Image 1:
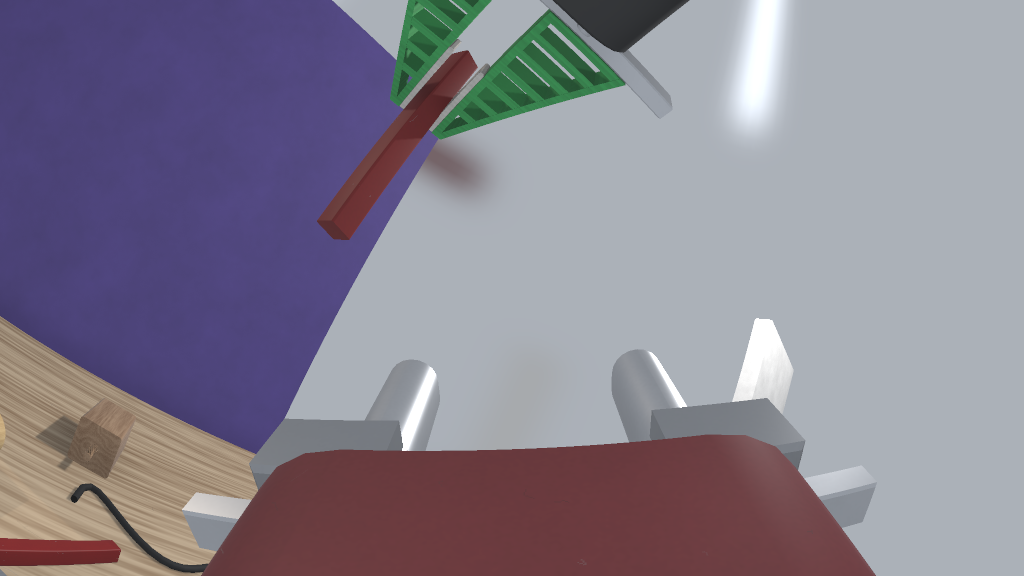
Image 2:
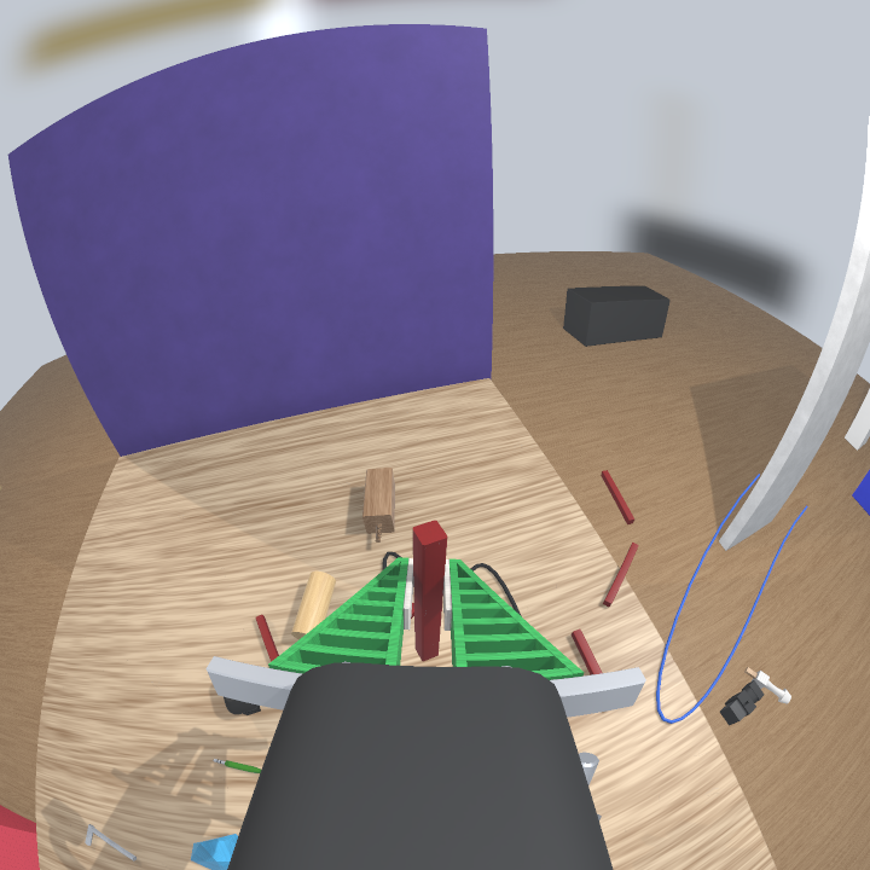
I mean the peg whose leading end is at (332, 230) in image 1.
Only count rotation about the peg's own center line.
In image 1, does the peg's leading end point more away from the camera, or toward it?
toward
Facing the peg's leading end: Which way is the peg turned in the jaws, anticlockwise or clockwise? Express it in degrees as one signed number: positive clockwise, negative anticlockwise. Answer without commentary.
27
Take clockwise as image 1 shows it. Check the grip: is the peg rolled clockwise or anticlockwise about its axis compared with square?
clockwise
